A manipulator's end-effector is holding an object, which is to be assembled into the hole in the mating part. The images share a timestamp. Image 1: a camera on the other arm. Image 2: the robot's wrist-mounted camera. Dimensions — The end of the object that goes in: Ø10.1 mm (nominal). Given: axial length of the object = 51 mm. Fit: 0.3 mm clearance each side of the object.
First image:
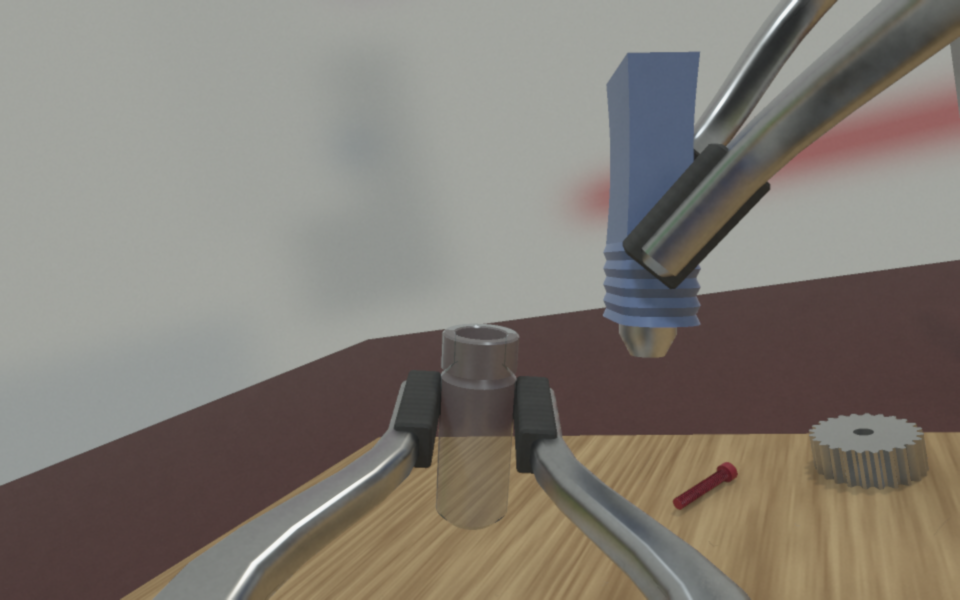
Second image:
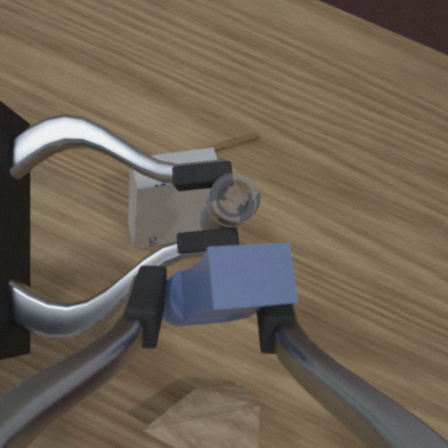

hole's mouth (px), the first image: (481, 332)
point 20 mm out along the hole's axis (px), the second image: (247, 179)
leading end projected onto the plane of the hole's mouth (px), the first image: (646, 360)
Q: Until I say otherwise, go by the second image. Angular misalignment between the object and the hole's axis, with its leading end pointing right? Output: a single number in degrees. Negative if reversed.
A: -7
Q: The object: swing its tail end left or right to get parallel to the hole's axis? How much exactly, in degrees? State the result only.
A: 7° left
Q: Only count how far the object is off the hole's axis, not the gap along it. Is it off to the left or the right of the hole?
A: left
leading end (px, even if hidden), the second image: (199, 301)
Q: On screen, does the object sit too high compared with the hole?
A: No
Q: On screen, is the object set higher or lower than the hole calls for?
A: lower
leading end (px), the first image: (647, 354)
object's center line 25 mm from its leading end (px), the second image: (220, 290)
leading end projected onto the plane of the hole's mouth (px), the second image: (198, 301)
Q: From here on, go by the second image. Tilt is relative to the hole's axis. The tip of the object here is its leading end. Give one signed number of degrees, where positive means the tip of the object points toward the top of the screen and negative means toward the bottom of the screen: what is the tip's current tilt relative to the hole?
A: -5
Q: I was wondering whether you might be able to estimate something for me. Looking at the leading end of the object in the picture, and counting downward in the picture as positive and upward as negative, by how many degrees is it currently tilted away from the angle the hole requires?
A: +5°
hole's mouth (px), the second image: (235, 196)
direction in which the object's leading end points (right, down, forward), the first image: [0.01, 1.00, 0.07]
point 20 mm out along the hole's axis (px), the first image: (486, 234)
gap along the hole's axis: 1.1 mm
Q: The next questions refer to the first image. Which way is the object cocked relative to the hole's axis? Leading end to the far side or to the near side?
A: near side
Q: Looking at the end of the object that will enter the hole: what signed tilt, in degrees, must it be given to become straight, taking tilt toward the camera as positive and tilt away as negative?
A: -7°
